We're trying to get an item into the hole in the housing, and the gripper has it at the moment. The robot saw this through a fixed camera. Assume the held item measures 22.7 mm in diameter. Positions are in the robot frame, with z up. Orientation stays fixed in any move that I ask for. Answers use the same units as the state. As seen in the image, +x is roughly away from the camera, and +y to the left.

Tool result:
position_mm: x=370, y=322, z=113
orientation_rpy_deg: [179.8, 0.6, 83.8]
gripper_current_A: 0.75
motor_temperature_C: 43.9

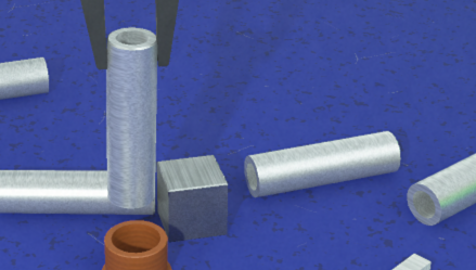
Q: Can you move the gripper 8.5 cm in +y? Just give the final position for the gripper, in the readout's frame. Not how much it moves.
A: x=370, y=407, z=113
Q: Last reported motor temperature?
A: 43.9 C
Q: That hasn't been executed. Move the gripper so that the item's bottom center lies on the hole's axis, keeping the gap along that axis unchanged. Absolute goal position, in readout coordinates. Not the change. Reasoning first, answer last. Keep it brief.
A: Now at x=370, y=322, z=113
Move by x=-4, y=-1, z=0
x: 370 - 4 = 366
y: 322 - 1 = 321
z: 113 + 0 = 113
=> x=366, y=321, z=113
